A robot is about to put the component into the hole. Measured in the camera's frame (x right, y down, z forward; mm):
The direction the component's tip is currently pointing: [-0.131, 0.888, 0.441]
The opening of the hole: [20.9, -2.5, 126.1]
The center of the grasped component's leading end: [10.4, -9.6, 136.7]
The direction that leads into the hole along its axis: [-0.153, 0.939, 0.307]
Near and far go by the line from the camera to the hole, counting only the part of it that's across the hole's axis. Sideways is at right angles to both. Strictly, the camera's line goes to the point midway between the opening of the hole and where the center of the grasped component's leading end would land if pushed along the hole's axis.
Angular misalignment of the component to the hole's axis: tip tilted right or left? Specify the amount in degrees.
0°

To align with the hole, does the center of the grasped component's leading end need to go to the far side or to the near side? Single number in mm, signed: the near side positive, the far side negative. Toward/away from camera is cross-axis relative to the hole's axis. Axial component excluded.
10

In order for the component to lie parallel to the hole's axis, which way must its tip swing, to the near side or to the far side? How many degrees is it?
8° to the near side

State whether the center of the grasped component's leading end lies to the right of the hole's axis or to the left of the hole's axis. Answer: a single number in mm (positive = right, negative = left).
-13
